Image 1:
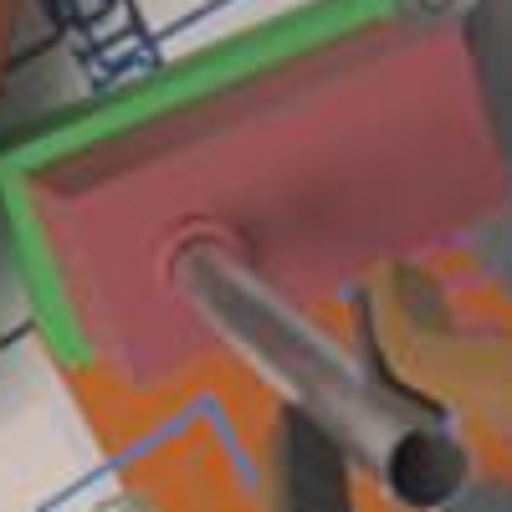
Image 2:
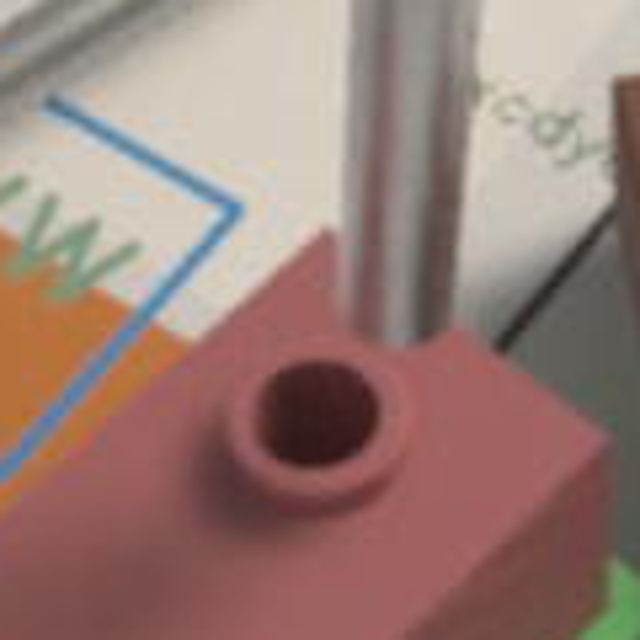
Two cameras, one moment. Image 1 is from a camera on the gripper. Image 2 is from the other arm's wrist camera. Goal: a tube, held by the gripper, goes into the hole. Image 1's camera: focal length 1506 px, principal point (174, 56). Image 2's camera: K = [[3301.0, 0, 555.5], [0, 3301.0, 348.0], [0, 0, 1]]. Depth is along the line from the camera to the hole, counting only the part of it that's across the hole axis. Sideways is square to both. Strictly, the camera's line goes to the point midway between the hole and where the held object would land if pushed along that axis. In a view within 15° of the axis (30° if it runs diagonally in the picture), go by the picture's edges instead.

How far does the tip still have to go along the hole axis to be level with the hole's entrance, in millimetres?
18.4 mm

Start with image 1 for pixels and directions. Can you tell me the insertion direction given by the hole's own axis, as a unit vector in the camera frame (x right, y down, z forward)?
[-0.35, -0.08, 0.93]

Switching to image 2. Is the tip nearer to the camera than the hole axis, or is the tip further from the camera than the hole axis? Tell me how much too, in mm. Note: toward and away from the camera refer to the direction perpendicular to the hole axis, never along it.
1.6 mm nearer

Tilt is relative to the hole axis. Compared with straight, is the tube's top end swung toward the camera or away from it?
The top end is swung away from the camera.

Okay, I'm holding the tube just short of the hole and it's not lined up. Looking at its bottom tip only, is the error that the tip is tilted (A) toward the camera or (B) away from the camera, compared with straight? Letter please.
A

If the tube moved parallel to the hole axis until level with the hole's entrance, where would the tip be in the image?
(408, 416)

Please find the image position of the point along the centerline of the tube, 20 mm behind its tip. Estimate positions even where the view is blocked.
(405, 153)

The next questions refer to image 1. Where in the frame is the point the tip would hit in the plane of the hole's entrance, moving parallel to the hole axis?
(164, 247)

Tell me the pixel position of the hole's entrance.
(203, 267)

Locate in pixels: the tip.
(203, 270)

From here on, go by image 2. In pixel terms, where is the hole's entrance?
(315, 414)

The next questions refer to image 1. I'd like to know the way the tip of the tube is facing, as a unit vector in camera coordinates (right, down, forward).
[-0.24, -0.09, 0.97]

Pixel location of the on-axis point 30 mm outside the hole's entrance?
(275, 310)

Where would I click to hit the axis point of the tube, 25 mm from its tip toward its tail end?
(248, 310)

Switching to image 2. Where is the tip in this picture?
(395, 302)

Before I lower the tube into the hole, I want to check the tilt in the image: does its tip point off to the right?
No

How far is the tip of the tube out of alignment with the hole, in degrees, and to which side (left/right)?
6 degrees, left
